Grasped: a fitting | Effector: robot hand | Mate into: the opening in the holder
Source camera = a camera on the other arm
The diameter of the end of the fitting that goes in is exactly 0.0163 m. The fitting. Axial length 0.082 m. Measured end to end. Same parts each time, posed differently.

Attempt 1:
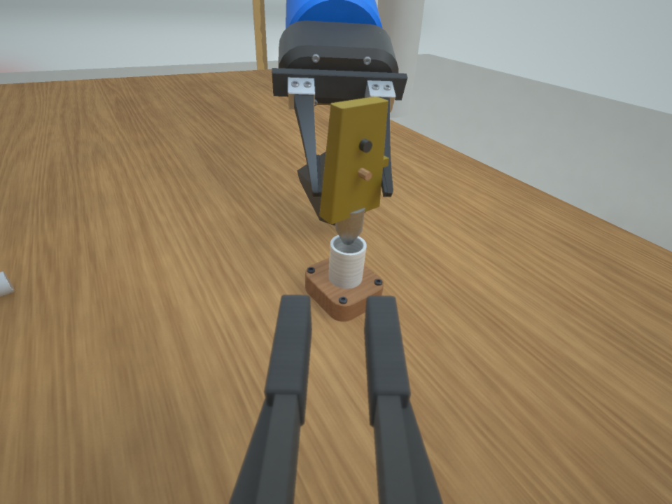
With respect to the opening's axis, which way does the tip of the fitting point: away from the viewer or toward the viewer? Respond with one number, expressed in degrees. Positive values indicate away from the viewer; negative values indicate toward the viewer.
0
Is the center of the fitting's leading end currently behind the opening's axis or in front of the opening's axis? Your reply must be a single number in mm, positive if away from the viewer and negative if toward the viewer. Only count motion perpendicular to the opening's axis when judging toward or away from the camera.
0.8
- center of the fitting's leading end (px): (347, 241)
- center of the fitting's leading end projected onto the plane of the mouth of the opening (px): (347, 243)
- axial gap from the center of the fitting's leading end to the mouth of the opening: 1.1 mm

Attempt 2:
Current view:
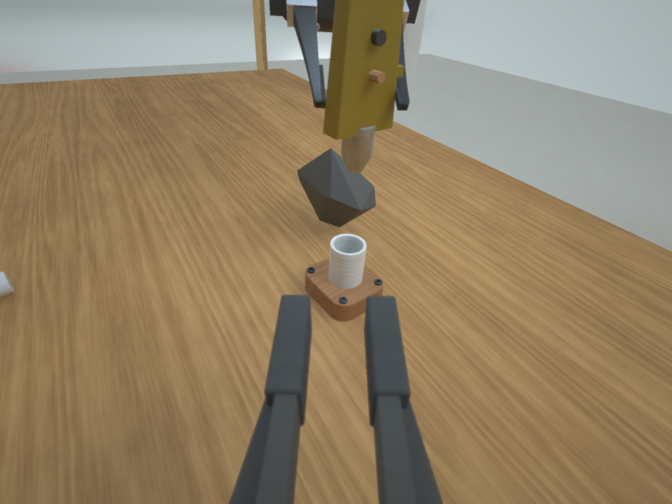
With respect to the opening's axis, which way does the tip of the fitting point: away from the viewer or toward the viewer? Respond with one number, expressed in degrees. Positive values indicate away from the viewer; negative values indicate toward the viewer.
0
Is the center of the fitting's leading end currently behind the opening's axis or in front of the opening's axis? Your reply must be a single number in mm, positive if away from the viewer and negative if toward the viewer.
-0.5
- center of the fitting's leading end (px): (354, 171)
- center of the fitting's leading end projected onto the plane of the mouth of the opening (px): (348, 244)
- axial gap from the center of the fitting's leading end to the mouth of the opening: 48.0 mm

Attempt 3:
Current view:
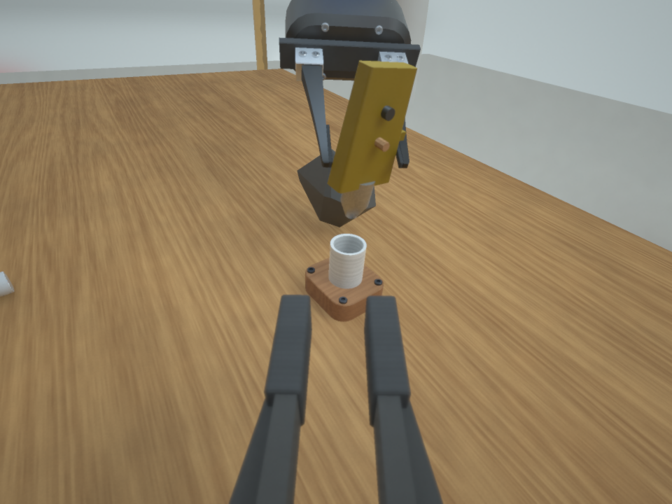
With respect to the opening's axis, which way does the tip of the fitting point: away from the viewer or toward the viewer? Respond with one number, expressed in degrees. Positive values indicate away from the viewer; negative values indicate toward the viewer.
2
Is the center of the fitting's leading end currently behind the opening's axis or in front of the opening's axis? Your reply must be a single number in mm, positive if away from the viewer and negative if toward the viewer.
2.1
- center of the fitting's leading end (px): (350, 215)
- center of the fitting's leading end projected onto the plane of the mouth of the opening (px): (348, 241)
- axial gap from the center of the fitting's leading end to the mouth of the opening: 19.0 mm

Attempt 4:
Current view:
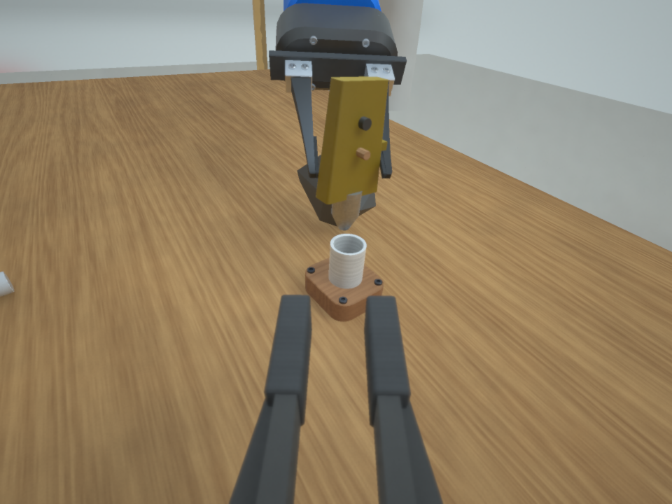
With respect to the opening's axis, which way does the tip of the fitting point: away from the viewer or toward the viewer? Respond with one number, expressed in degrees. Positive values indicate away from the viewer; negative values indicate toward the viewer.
-4
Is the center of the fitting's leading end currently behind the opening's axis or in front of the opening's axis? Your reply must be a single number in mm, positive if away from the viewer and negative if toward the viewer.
1.6
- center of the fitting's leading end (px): (343, 227)
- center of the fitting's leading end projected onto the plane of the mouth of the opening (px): (342, 241)
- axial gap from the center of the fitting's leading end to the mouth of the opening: 10.5 mm
